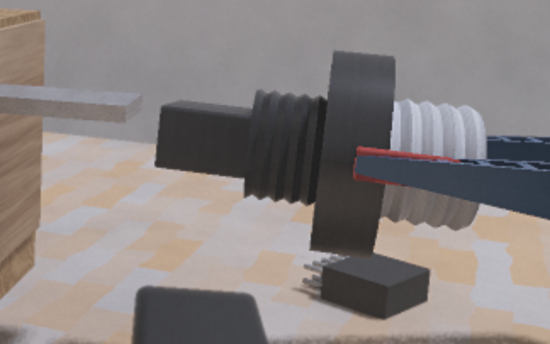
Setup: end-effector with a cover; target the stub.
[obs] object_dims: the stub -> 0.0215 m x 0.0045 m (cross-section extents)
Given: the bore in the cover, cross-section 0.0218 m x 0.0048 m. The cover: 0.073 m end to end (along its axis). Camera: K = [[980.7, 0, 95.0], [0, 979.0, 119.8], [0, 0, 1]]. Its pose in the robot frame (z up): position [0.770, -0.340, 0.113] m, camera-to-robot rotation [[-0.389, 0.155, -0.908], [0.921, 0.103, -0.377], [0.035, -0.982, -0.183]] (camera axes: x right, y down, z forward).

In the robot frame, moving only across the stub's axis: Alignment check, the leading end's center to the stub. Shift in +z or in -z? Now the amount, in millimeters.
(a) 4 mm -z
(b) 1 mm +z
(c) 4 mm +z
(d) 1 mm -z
c

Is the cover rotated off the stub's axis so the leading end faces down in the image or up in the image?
Up

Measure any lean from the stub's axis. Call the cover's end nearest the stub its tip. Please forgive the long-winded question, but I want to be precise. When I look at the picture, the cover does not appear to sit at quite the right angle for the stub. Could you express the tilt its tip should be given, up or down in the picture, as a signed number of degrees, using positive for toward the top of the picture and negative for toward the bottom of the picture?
-2°

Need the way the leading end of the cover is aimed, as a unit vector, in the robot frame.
[0.16, -0.99, 0.04]

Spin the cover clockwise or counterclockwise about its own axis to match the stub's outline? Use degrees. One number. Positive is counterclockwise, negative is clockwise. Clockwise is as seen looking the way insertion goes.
6

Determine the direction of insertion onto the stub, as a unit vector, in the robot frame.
[0.15, -0.99, 0.00]

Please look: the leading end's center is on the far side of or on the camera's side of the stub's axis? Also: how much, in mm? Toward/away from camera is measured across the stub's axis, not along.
Unclear from this view: somewhere between 16 mm to the camera's side and 6 mm to the camera's side. A closer look or another angle would help.

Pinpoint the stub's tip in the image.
(134, 108)

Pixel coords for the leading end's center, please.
(167, 131)

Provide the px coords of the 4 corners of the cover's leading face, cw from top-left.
(160, 105), (180, 99), (174, 155), (153, 167)

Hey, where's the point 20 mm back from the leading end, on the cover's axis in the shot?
(245, 141)

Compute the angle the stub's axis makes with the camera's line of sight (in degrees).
79

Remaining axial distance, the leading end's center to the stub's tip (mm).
11 mm

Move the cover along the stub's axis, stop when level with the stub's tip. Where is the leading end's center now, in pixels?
(126, 128)

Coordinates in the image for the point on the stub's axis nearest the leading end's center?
(174, 111)
